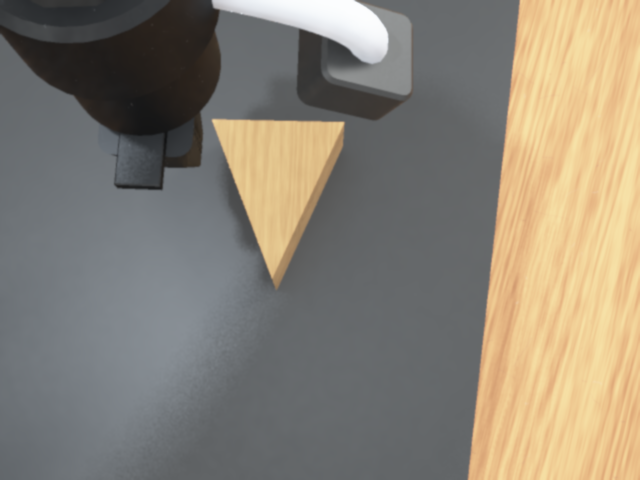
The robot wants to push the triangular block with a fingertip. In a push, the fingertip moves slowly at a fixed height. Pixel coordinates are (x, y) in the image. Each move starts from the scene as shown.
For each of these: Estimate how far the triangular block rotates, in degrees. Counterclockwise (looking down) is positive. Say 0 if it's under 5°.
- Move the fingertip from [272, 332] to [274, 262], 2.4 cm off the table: 0
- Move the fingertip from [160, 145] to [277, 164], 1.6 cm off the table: -28
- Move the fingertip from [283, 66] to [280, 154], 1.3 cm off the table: 0
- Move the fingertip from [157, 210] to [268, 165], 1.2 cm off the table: -27
